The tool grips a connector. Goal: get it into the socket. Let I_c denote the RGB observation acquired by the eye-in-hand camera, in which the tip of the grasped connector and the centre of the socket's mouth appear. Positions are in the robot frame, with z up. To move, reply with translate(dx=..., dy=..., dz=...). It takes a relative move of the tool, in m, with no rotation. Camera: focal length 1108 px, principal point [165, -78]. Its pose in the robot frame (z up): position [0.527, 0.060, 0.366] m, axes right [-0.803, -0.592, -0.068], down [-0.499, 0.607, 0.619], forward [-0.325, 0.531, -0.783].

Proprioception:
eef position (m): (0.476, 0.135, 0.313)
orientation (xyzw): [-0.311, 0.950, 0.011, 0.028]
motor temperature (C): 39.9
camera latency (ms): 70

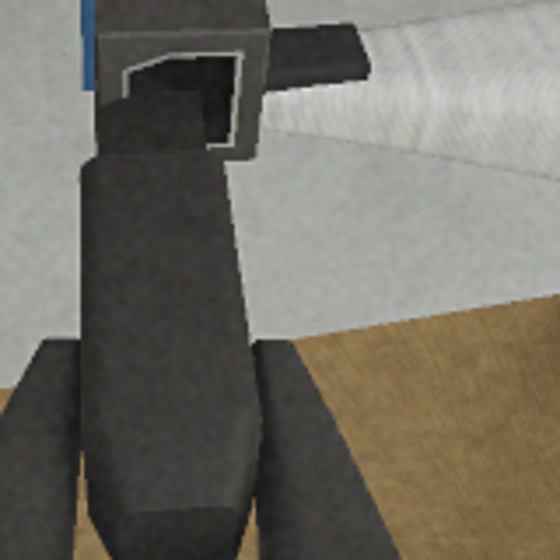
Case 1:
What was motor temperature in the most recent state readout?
39.9 C
